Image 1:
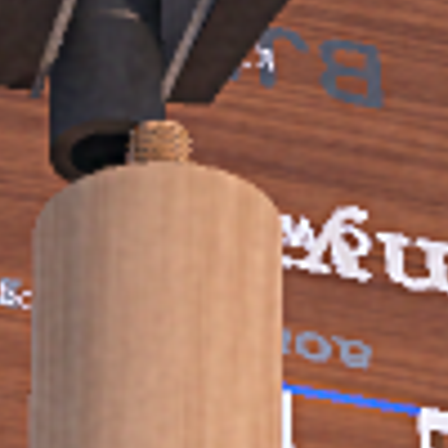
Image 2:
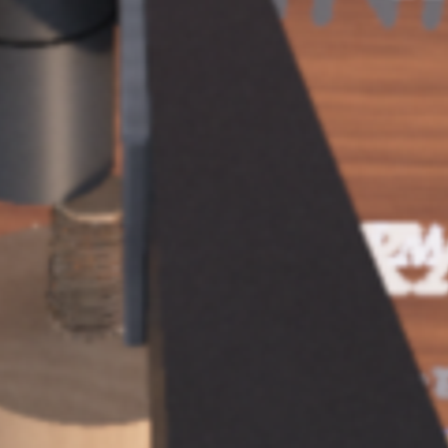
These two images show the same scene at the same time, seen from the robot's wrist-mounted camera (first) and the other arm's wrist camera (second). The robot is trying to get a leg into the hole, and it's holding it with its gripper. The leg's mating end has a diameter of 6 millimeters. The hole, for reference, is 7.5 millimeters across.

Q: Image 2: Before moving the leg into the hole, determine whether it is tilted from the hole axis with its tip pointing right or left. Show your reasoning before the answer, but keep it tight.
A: Tip at [94, 192]
20 mm back along its center line: [82, 397]
If it were straight, that would be at [93, 398]
The difference has a component of 10.7 px left
At about 13.31 px/mm, that's 10.7 / 13.31 = 0.8 mm
Its tail end leans asin(0.8 / 20) = 2° that way, so its tip points right
Answer: Right

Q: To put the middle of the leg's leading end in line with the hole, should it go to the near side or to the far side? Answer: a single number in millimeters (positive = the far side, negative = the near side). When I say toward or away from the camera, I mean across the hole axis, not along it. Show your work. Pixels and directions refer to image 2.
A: Image 2: tip at [94, 192], hole at [34, 158]
Image 1: tip at [159, 137], hole at [107, 154]
Let g be the gap along the axis, d the offset away from image 2's camera, and s the offset to the right in image 2
s ≈ 4.2 mm
In image 2 it looks 2.5 mm out along the axis: 0.83 g - 0.56 d + 0.01 s = 2.5
In image 1 it looks -1.4 mm out along the axis: 0.8 g + 0.58 d + 0.15 s = -1.4
Solving: g = 0.3 mm, d = -3.9 mm
Answer: +3.9
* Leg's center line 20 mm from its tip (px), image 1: [156, 312]
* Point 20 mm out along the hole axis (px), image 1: [111, 328]
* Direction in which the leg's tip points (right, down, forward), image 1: [0.07, -0.91, 0.40]
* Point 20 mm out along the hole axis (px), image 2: [38, 363]
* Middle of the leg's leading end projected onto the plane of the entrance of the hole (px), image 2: [94, 189]
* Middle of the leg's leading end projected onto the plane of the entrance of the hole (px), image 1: [159, 135]
